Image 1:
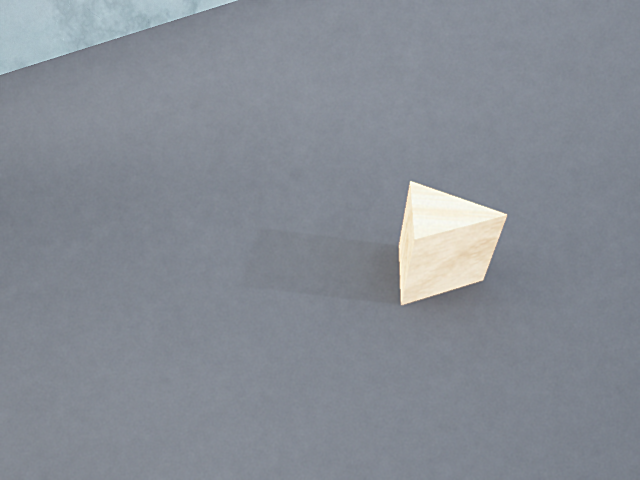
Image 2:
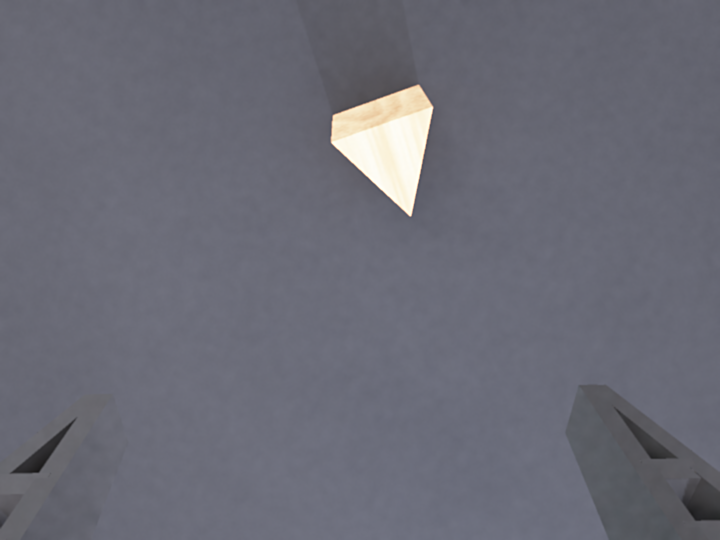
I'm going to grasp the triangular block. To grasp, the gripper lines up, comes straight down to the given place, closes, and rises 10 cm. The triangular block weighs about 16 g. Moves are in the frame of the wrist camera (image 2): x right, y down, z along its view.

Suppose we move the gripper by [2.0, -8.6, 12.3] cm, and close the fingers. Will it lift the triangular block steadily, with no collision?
Yes.
